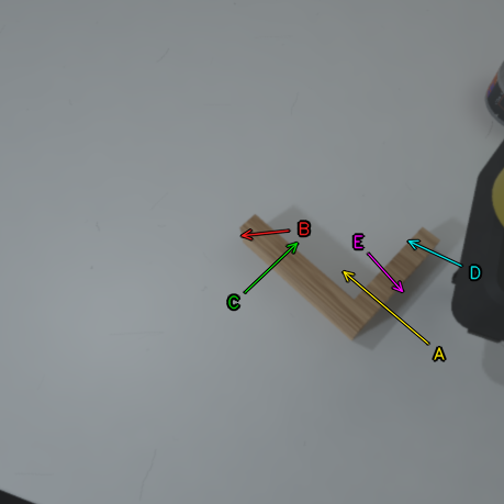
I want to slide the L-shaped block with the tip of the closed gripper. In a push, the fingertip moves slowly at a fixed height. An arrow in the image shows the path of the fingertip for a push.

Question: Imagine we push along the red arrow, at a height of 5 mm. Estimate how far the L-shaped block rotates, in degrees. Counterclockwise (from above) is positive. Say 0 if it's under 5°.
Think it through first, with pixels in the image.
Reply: The push goes from (288, 230) to (242, 235).
In the image, it goes mostly left.
The center of mass is at (339, 275). Projected to the push's height, it's at (338, 279).
The push's line passes above the center of mass.
Pushing left, above the center of mass, turns it counterclockwise.
Answer: 9
